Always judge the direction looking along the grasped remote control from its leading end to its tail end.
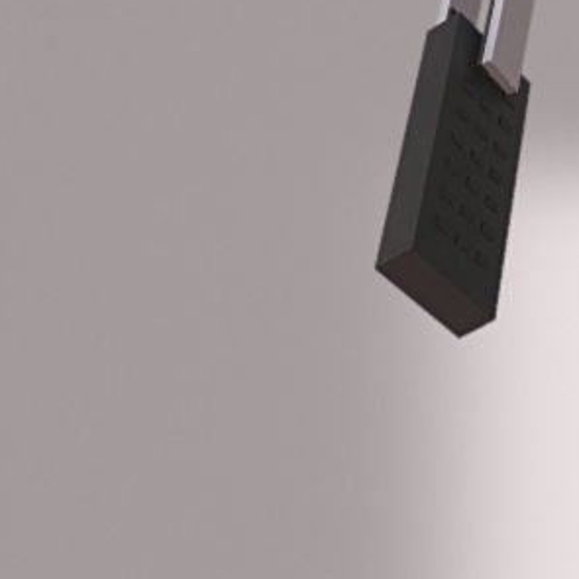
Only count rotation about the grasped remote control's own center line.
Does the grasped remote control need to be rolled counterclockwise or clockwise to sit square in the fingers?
Clockwise
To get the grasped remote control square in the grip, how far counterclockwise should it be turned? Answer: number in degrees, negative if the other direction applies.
-6
